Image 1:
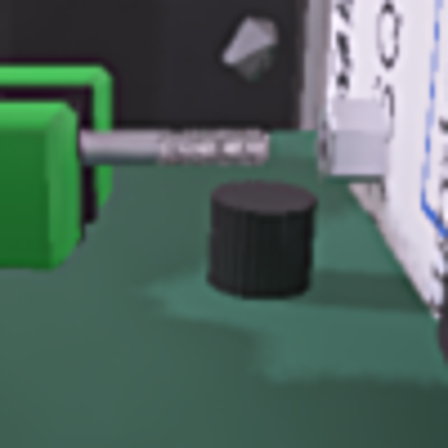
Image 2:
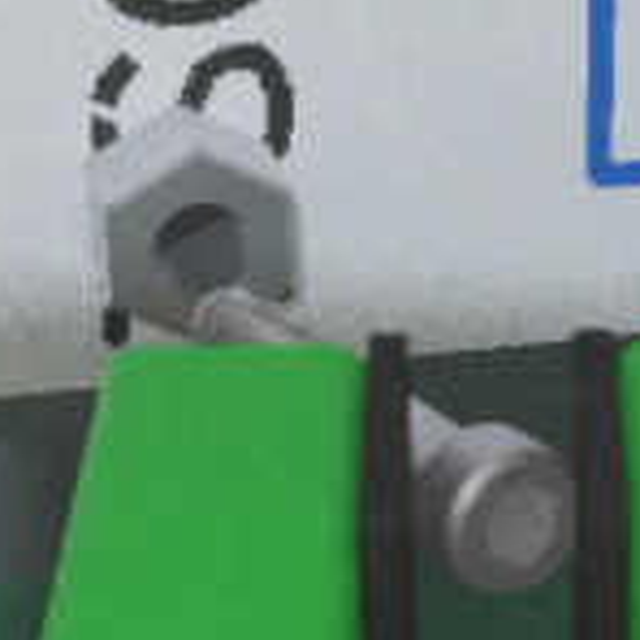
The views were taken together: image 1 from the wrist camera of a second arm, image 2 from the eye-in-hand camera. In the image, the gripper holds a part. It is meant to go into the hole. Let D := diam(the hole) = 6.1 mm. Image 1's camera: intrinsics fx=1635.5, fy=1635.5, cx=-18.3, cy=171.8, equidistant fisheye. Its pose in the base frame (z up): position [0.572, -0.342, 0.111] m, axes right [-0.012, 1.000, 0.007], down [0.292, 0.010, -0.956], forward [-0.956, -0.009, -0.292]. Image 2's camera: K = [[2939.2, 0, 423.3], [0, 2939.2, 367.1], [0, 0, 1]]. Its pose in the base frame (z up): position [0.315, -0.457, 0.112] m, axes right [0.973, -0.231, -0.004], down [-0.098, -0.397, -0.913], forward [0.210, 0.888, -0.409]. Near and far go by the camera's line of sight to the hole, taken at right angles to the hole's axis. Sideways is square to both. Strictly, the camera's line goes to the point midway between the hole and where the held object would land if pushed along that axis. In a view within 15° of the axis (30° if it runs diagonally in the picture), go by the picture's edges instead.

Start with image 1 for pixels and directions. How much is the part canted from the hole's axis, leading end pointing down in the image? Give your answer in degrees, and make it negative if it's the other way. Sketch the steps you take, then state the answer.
Leading end at (263, 148)
20 mm back along its center line: (138, 148)
If it were straight, that would be at (130, 147)
The difference has a component of 1.2 px down in the image
At about 6.83 px/mm, that's 1.2 / 6.83 = 0.2 mm
Its back end leans asin(0.2 / 20) = 1° that way, so its leading end points up in the image
Answer: -1

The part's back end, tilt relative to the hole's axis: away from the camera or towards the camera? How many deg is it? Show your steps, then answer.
If it were straight, the part would be seen about 81° from end-on
It's seen about 65° from end-on
Its back end leans 81 - 65 = 16° towards the camera, so its leading end points away from the camera
Answer: Towards, 16°
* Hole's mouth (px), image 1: (323, 141)
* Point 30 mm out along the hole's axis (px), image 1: (124, 139)
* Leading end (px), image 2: (228, 326)
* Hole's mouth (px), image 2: (202, 250)
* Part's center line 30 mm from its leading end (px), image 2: (483, 500)
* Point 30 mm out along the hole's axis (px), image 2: (298, 460)
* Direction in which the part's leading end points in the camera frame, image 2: [-0.48, -0.30, 0.83]
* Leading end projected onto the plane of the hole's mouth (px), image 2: (202, 269)
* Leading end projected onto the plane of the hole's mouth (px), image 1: (323, 149)
